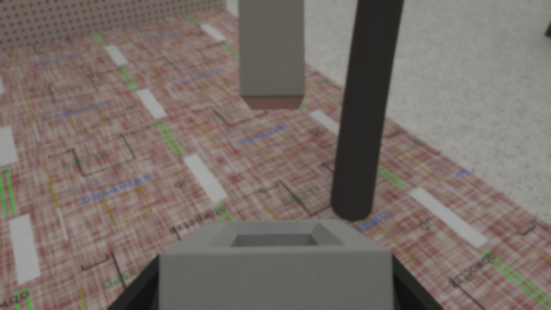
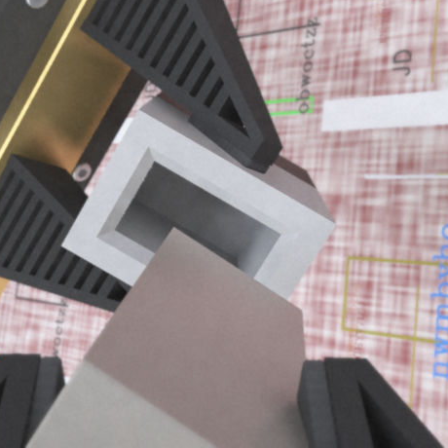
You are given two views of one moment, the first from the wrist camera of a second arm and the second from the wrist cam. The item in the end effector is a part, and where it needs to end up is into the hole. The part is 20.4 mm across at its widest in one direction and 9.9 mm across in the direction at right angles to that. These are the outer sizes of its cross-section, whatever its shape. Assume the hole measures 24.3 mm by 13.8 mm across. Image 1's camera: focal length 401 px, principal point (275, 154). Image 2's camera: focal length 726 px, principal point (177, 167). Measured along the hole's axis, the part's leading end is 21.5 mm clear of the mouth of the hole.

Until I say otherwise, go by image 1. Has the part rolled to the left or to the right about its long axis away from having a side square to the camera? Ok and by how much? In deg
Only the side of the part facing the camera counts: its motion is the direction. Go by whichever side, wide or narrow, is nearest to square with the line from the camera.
1° left

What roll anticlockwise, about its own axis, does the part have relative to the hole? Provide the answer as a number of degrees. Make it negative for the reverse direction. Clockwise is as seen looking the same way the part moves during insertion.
-2

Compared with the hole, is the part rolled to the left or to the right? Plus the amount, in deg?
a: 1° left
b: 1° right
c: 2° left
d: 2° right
c

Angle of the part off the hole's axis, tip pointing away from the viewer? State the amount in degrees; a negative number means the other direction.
5

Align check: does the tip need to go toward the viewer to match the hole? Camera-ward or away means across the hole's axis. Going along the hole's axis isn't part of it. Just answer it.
yes

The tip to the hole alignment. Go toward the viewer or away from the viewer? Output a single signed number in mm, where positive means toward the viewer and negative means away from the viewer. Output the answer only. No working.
4.7
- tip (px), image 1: (273, 104)
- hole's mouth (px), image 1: (274, 231)
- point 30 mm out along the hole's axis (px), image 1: (271, 47)
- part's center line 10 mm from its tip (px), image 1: (272, 47)
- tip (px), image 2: (218, 297)
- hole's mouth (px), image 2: (196, 235)
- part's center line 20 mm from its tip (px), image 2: (202, 353)
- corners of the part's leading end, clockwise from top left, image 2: (174, 226), (302, 309), (262, 366), (136, 284)
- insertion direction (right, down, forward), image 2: [0.07, -0.18, 0.98]
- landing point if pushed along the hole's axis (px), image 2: (220, 250)
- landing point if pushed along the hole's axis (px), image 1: (275, 228)
